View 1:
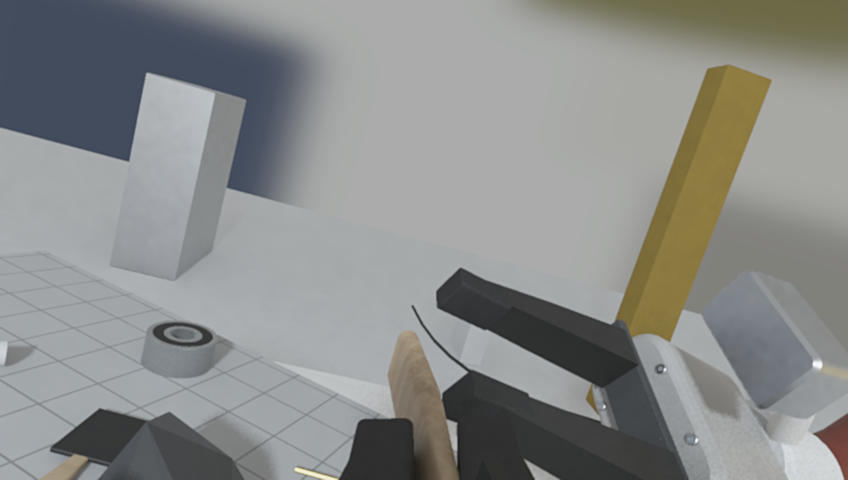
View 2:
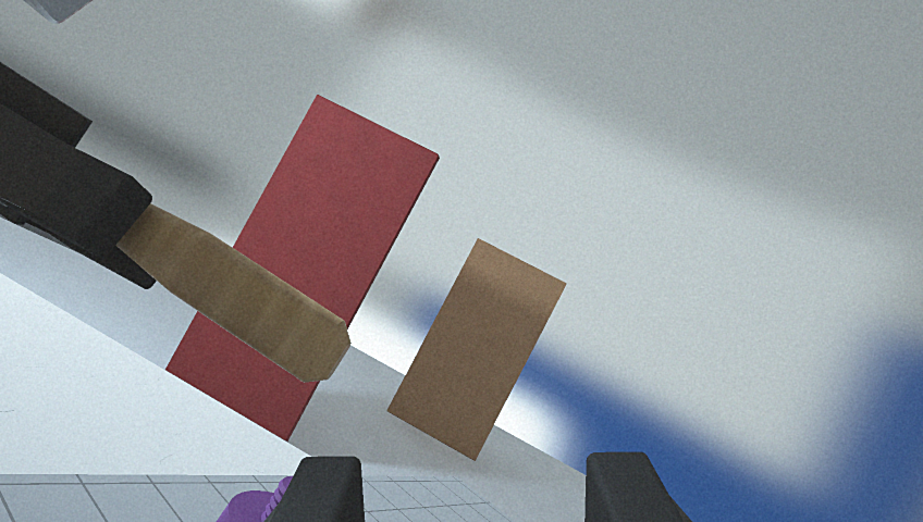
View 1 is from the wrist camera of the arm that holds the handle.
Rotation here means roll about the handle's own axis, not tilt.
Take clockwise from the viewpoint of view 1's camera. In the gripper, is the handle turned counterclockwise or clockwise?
Clockwise

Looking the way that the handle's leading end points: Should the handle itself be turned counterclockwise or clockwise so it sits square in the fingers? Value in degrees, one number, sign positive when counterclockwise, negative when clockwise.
17.0

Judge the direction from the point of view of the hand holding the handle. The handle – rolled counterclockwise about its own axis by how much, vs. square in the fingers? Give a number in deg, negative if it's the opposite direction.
-17.0

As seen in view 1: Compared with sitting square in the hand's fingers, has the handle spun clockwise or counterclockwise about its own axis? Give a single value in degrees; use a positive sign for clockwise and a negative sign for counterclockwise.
17.0
